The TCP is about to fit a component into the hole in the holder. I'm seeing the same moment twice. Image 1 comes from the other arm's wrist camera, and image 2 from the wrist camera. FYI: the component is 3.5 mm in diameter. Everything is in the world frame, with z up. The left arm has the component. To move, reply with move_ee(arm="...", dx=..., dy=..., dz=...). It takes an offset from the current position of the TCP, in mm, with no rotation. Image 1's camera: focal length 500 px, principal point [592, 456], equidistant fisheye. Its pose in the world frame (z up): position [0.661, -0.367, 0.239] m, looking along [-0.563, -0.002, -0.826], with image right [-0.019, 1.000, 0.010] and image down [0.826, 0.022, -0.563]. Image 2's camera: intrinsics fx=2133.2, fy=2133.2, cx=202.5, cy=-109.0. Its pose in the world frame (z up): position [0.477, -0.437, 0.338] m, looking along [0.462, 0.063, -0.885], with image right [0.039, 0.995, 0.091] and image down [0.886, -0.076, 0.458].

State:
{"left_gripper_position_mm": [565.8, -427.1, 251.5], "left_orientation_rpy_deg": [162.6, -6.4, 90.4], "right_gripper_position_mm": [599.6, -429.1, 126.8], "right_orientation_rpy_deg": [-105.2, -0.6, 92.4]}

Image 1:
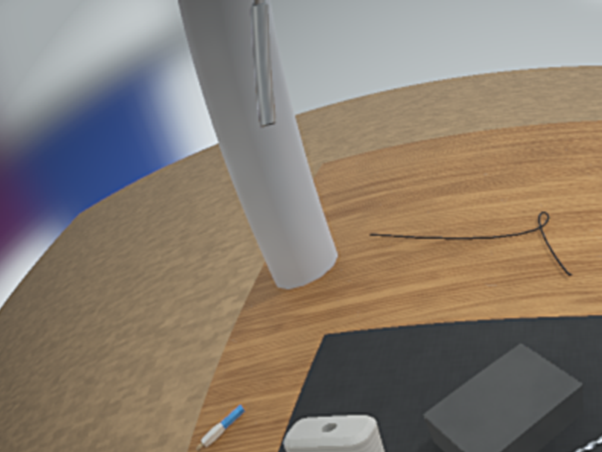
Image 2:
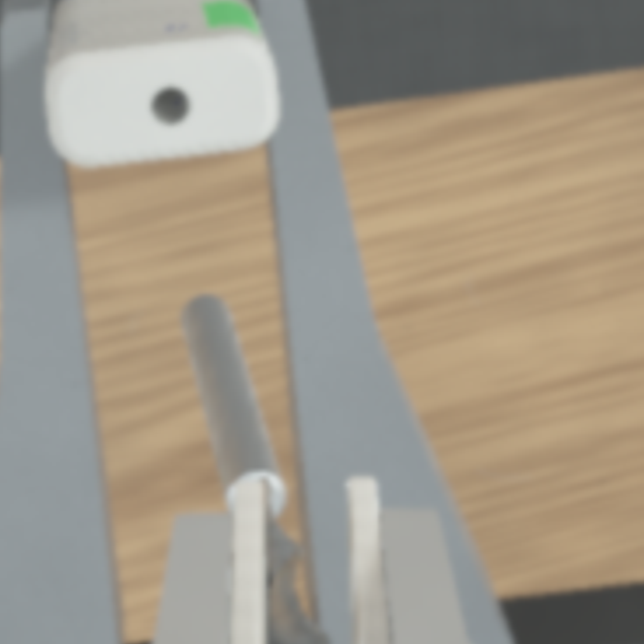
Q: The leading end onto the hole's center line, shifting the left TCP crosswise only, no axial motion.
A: move_ee(arm="left", dx=1.2, dy=-0.1, dz=0.4)
